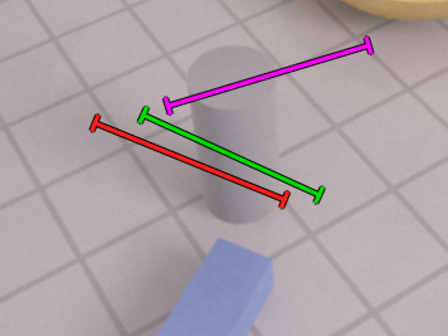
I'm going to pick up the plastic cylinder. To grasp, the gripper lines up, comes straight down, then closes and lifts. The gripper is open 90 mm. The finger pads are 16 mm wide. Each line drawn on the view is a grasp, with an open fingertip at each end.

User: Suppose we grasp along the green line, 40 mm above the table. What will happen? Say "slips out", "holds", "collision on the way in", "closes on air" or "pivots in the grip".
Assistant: holds
